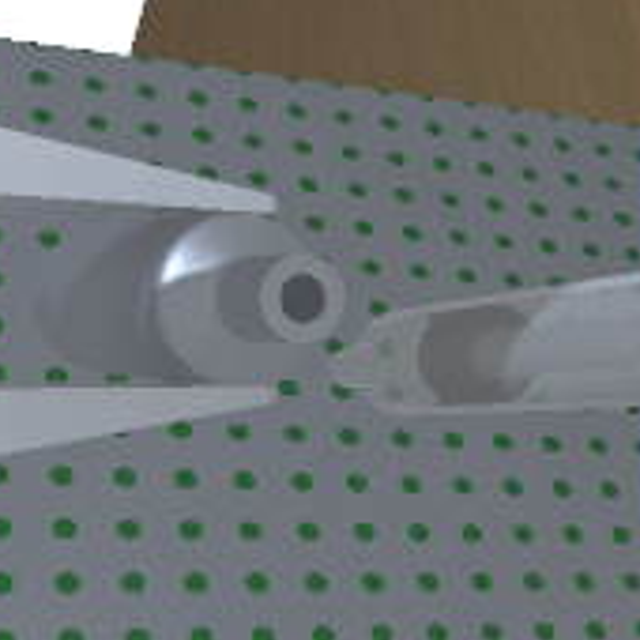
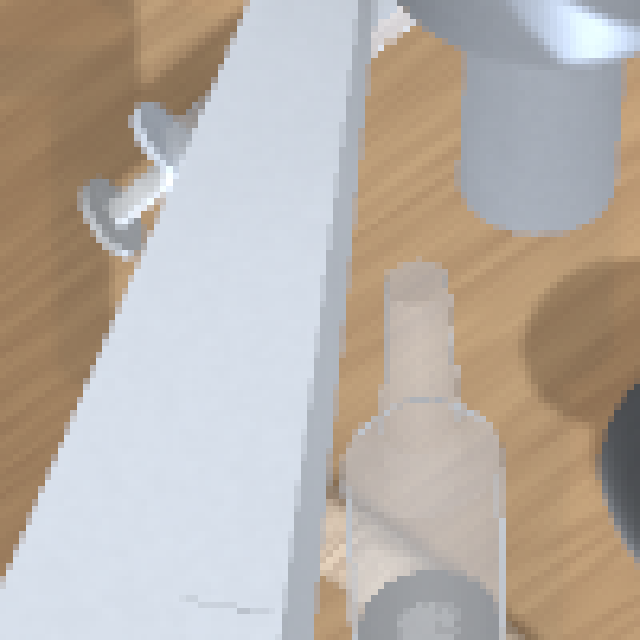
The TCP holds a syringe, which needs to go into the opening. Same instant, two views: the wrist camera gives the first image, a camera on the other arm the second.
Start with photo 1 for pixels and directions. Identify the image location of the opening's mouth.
[302, 298]
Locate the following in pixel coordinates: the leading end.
[348, 368]
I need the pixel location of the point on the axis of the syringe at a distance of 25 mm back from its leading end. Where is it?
[442, 359]
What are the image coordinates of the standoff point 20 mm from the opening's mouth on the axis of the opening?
[380, 298]
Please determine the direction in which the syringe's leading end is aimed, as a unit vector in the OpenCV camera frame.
[-0.55, 0.05, 0.83]
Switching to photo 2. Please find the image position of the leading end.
[416, 282]
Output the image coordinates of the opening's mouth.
[537, 178]
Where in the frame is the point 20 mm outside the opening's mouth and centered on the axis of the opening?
[523, 405]
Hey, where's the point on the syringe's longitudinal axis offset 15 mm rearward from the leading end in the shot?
[422, 457]
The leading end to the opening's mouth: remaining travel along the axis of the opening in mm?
10 mm
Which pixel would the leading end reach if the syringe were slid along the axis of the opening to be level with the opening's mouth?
[420, 165]
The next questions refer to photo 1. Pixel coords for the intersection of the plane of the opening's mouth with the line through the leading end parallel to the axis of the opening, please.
[310, 365]
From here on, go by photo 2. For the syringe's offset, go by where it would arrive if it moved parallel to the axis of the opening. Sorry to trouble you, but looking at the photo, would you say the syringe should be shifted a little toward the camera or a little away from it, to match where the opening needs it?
toward
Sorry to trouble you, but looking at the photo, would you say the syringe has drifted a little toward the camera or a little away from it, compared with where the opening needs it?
away
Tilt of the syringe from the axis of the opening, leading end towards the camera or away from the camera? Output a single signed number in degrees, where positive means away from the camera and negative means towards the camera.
+4
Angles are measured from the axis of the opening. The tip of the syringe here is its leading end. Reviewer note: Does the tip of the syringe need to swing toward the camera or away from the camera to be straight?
The tip needs to swing 4° toward the camera.
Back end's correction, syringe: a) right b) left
b
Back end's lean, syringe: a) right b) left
a
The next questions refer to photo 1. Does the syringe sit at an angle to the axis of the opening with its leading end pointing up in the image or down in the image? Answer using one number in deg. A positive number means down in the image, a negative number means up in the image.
+4
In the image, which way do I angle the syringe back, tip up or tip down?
Tip up
